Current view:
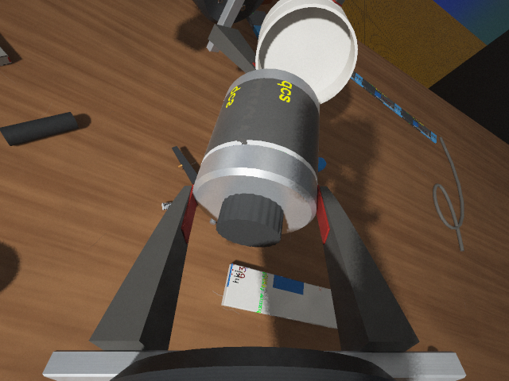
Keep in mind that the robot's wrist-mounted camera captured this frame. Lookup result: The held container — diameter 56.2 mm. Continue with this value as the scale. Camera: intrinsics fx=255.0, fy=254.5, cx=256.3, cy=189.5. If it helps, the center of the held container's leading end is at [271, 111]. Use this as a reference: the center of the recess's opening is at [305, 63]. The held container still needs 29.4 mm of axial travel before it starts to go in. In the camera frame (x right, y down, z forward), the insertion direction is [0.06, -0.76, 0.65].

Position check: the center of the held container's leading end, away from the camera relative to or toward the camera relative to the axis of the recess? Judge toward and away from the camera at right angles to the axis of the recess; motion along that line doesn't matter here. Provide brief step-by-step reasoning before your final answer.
Leading end at [271, 111], recess at [305, 63]
Gap along the axis ≈ 29.4 mm
Pushed straight in, it lands at [272, 87]
Its miss has a component of 20.1 px away from the camera
Scale that way ≈ 1.53 px/mm
Offset = 20.1 / 1.53 = 13.1 mm
Answer: away
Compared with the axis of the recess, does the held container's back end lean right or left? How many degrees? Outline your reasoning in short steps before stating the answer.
Leading end at [271, 111]
50 mm back along its center line: [258, 178]
If it were straight, that would be at [268, 170]
The difference has a component of 11.4 px left
At about 2.07 px/mm, that's 11.4 / 2.07 = 5.5 mm
Its back end leans asin(5.5 / 50) = 6° that way, so its leading end points right
Answer: 6° left
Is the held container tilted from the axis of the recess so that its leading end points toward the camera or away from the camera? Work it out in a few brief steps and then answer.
Leading end at [271, 111]
50 mm back along its center line: [258, 178]
If it were straight, that would be at [268, 170]
The difference has a component of 8.5 px away from the camera
At about 1.47 px/mm, that's 8.5 / 1.47 = 5.8 mm
Its back end leans asin(5.8 / 50) = 7° that way, so its leading end points toward the camera
Answer: toward
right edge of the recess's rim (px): [354, 58]
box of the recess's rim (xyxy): [258, 7, 354, 106]
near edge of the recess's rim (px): [305, 7]
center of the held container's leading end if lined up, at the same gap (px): [308, 86]
